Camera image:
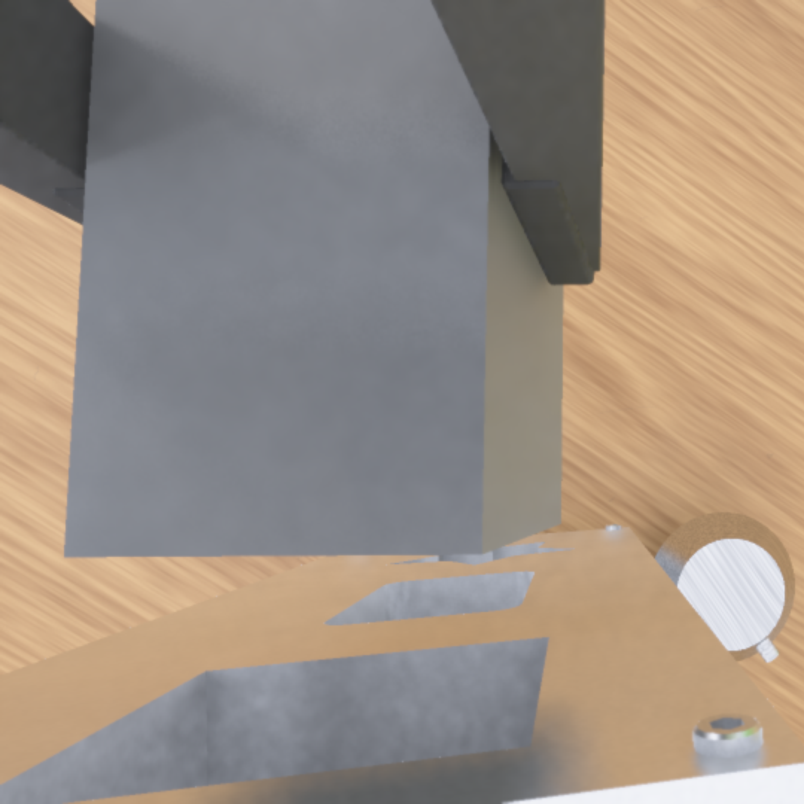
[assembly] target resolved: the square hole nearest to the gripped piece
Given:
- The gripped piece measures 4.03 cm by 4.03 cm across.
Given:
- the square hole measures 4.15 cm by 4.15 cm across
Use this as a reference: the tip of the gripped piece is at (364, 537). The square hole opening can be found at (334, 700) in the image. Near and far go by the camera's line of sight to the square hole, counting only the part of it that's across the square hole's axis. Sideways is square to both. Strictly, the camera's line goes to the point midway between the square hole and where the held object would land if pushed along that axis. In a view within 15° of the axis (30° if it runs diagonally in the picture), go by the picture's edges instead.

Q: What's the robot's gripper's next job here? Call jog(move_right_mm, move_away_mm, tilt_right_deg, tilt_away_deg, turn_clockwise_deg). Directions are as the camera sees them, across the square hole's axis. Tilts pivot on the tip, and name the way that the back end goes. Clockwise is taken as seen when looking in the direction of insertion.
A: jog(-3.5, -14.4, -3, 1, -10)
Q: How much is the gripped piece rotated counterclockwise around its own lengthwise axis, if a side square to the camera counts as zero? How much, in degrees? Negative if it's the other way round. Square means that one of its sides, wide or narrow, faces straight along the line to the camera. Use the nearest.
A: -23
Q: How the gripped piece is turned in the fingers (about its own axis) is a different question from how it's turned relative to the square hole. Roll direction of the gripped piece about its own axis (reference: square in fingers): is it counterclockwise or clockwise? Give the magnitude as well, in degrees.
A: 0 degrees
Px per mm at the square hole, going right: 11.0
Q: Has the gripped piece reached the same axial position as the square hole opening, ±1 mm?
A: No
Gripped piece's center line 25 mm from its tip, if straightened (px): (357, 333)
